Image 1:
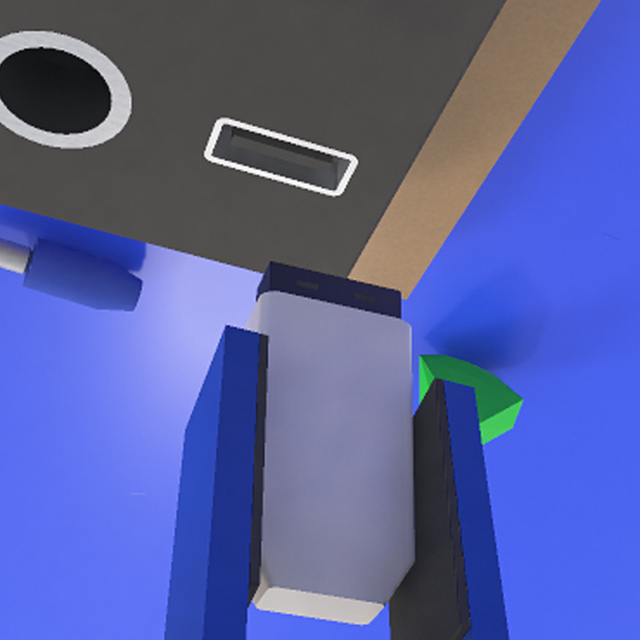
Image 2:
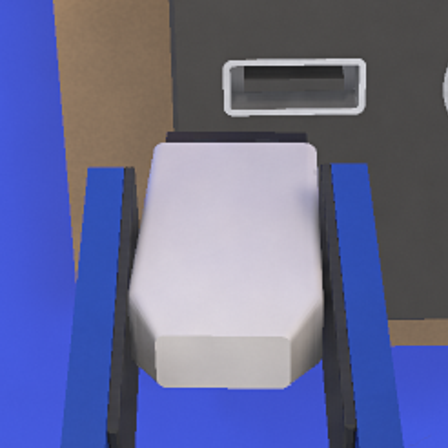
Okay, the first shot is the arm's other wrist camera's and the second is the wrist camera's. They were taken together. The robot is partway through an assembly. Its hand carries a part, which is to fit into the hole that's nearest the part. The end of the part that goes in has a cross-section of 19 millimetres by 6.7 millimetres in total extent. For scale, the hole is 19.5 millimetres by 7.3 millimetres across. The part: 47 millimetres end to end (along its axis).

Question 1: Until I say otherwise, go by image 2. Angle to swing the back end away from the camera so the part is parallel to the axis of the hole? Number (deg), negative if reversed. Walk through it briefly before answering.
Tip at (236, 153)
30 mm back along its center line: (229, 272)
If it were straight, that would be at (240, 274)
The difference has a component of 2.3 px toward the camera
At about 7.15 px/mm, that's 2.3 / 7.15 = 0.3 mm
Its back end leans asin(0.3 / 30) = 1° that way, so its tip points away from the camera
=> 1
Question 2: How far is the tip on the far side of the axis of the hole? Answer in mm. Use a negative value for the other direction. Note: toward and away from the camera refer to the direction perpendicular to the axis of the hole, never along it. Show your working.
Image 2: tip at (236, 153), hole at (294, 87)
Image 1: tip at (328, 288), hole at (281, 158)
Let g be the gap along the axis, d the offset away from image 2's camera, and s the offset to the right in image 2
s ≈ -9.0 mm
In image 2 it looks 7.9 mm out along the axis: 0.43 g + 0.9 d + 0.05 s = 7.9
In image 1 it looks 17.0 mm out along the axis: 0.72 g - 0.69 d - 0.1 s = 17.0
Solving: g = 21.4 mm, d = -1.0 mm
=> -1.0
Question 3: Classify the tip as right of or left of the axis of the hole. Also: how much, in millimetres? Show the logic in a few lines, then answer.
Tip at (236, 153), hole at (294, 87)
Gap along the axis ≈ 21.4 mm
Pushed straight in, it lands at (235, 85)
Its miss has a component of 59.3 px left
Scale that way ≈ 6.62 px/mm
Offset = 59.3 / 6.62 = 9.0 mm
=> 9.0 mm left
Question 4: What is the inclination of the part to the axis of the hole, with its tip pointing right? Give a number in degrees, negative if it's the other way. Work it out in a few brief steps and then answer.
Tip at (236, 153)
30 mm back along its center line: (229, 272)
If it were straight, that would be at (240, 274)
The difference has a component of 11.2 px left
At about 8.5 px/mm, that's 11.2 / 8.5 = 1.3 mm
Its back end leans asin(1.3 / 30) = 2° that way, so its tip points right
=> 2
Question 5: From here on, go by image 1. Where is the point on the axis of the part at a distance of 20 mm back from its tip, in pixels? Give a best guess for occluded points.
(325, 410)
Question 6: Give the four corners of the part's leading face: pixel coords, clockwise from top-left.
(270, 259), (401, 289), (384, 316), (256, 288)
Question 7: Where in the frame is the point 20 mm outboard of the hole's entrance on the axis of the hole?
(268, 262)
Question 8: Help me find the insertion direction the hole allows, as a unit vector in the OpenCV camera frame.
[0.05, -0.82, 0.58]
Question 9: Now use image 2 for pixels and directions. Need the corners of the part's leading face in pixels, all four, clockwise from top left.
(166, 130), (306, 131), (305, 175), (168, 174)
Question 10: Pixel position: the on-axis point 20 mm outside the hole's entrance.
(302, 150)
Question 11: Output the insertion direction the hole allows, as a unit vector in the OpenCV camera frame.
[-0.02, -0.49, 0.87]
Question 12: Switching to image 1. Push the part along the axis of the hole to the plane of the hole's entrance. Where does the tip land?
(337, 176)
